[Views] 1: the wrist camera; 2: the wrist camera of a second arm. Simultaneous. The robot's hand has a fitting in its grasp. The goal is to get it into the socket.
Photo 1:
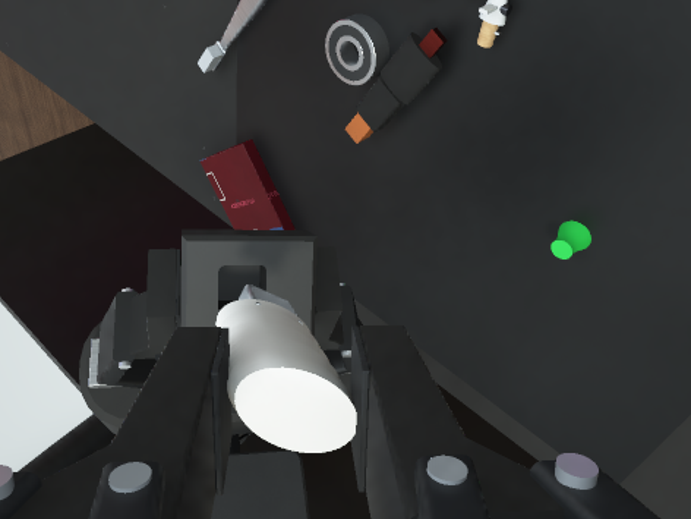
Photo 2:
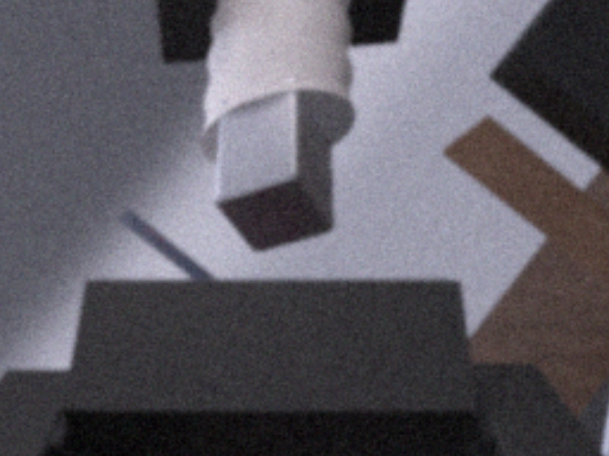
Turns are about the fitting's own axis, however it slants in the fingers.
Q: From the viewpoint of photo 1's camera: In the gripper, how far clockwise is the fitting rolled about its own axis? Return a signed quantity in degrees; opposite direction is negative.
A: 26.8
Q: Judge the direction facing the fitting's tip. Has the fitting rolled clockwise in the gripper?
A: No
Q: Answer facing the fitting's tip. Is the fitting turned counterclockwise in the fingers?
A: Yes
